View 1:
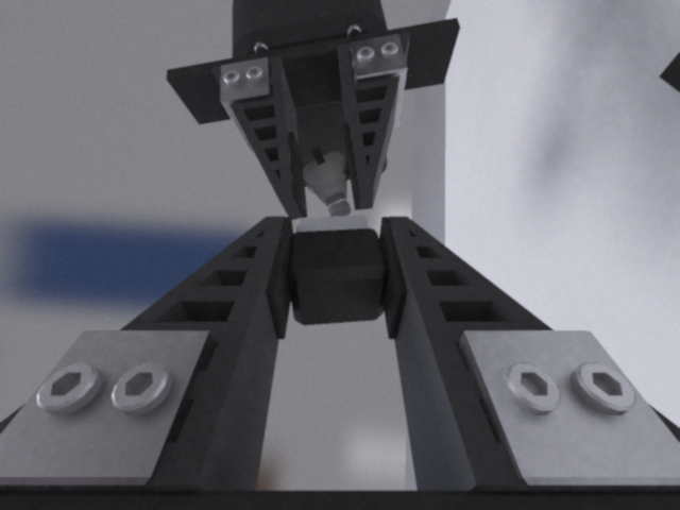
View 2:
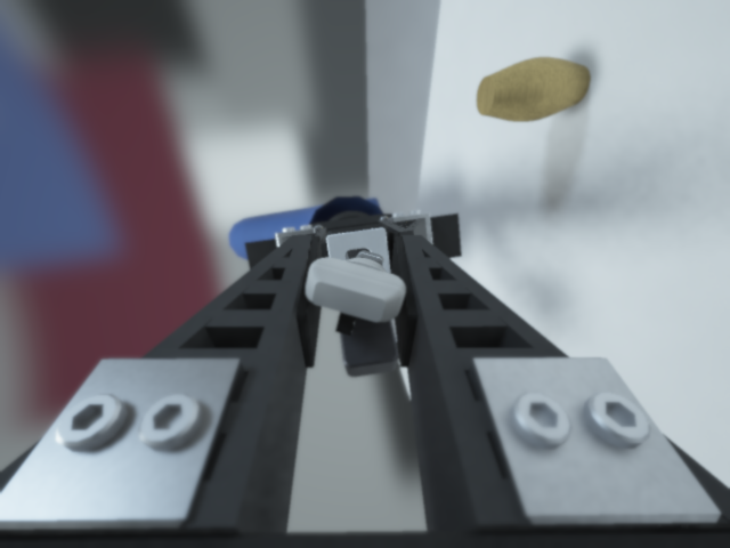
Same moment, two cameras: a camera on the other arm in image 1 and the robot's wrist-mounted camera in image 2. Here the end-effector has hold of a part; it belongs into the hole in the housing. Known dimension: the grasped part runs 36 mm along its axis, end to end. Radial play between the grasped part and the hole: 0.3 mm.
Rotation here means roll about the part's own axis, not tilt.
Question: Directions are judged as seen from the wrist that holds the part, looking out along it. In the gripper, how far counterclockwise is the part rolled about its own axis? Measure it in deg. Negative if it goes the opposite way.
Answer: -14
